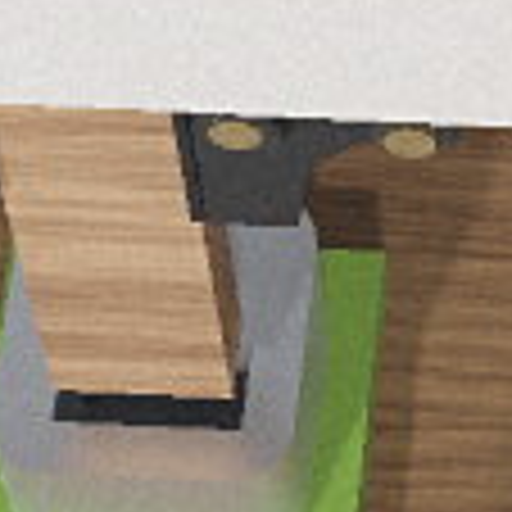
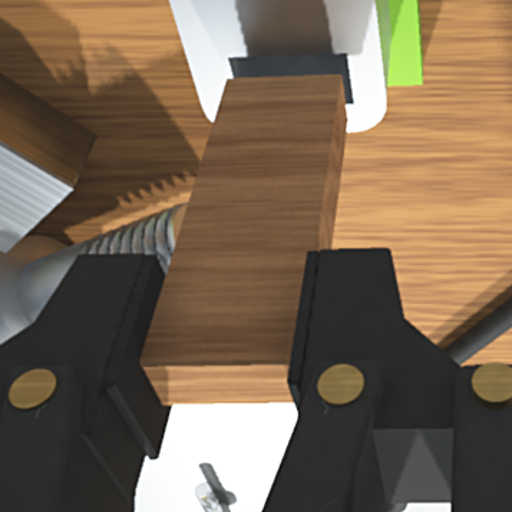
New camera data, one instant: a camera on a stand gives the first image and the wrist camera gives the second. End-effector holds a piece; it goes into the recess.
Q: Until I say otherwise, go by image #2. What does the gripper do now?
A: It's lined up and straight, so slide it straight in.
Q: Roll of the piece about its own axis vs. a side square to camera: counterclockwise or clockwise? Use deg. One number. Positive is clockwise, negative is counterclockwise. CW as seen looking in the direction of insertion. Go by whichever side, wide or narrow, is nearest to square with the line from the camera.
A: -19
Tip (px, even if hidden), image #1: (149, 356)
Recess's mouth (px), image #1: (152, 381)
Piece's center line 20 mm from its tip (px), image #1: (127, 256)
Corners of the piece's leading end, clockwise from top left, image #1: (70, 317), (238, 326), (229, 396), (58, 388)
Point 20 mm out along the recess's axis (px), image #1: (131, 282)
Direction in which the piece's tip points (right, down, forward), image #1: [-0.01, 0.55, 0.83]
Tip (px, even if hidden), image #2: (289, 97)
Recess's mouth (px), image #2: (292, 81)
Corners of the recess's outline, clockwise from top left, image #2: (227, 57), (347, 53), (354, 104), (241, 108)
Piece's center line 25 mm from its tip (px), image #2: (265, 208)
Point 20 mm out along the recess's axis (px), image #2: (274, 162)
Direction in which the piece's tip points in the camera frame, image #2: [0.02, -0.73, 0.68]
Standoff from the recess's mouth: 5 mm
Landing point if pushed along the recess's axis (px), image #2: (293, 80)
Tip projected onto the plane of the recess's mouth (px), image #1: (154, 379)
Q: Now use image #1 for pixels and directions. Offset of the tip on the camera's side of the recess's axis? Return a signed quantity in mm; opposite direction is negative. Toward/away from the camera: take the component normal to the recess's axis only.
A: 0
